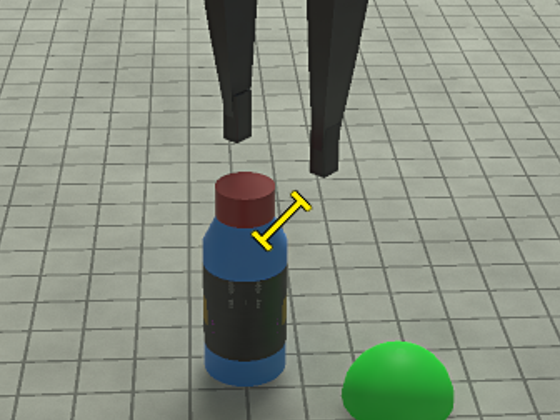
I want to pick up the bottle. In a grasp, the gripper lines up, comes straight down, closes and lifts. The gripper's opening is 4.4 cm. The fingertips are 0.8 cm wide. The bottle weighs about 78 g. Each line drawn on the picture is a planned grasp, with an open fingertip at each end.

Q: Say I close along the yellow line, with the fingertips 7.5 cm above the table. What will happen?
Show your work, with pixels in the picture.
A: Open fingertips: (261, 240) and (301, 200)
Way in: a finger hits the bottle at (244, 200).
Answer: A finger hits the bottle on the way in.
